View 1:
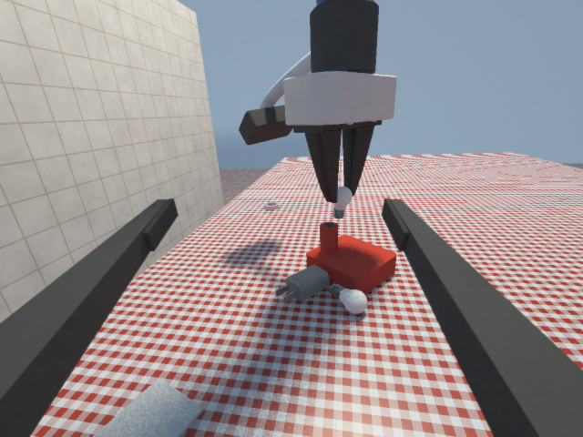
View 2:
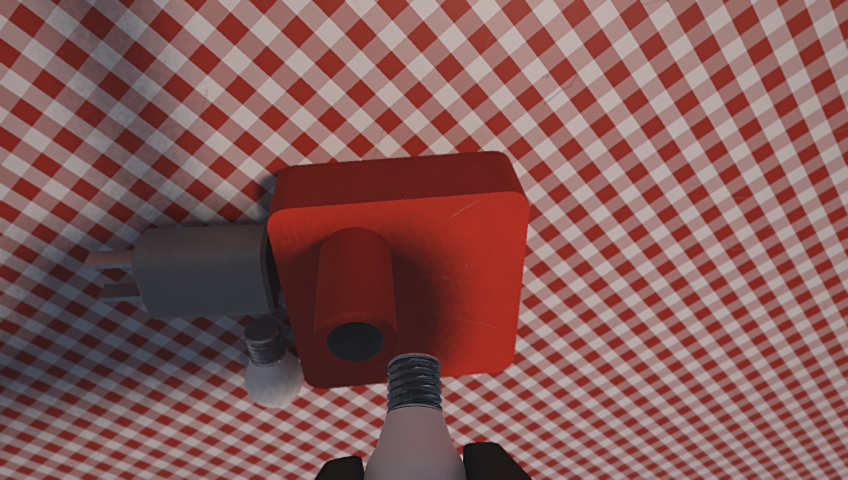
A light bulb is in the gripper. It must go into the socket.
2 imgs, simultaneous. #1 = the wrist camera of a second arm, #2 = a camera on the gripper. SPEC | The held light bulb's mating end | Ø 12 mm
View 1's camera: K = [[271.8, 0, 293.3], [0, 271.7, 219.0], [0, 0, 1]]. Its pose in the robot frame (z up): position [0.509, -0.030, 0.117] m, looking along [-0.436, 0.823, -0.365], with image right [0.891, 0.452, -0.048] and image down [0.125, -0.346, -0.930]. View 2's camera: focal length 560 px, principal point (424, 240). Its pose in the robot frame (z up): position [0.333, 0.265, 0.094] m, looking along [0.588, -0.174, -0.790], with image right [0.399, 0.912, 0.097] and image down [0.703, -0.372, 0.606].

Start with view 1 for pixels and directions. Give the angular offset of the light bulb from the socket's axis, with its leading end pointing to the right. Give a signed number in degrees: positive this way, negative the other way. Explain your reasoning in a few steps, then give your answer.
Leading end at (337, 216)
30 mm back along its center line: (342, 191)
If it were straight, that would be at (338, 188)
The difference has a component of 4.5 px to the right
At about 1.0 px/mm, that's 4.5 / 1.0 = 4.5 mm
Its back end leans asin(4.5 / 30) = 9° that way, so its leading end points to the left
=> -9

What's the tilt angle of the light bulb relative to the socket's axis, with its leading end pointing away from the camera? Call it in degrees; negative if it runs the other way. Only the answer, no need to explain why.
14

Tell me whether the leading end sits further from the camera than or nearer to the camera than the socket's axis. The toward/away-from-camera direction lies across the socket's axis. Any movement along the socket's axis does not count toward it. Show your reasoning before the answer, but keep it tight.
View 1: leading end at (337, 216), socket at (328, 225)
View 2: leading end at (414, 363), socket at (355, 342)
Let g be the gap along the axis, d the offset away from view 1's camera, and s the offset to the right in view 1
s ≈ 9.4 mm
In view 1 it looks 9.5 mm out along the axis: 0.92 g + 0.39 d - 0.01 s = 9.5
In view 2 it looks 4.9 mm out along the axis: 0.74 g - 0.49 d + 0.46 s = 4.9
Solving: g = 6.7 mm, d = 8.9 mm
=> further

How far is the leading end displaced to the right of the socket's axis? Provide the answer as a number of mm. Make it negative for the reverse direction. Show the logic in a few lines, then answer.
Leading end at (337, 216), socket at (328, 225)
Gap along the axis ≈ 6.7 mm
Pushed straight in, it lands at (337, 222)
Its miss has a component of 8.9 px to the right
Scale that way ≈ 0.95 px/mm
Offset = 8.9 / 0.95 = 9.4 mm
=> 9.4
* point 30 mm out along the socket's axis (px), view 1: (328, 197)
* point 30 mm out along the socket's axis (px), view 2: (355, 462)
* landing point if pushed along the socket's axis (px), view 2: (411, 340)

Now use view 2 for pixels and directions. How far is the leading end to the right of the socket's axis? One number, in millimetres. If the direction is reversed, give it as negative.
12.9

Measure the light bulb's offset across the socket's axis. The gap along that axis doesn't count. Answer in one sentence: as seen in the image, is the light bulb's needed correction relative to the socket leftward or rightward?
Its needed correction is leftward.
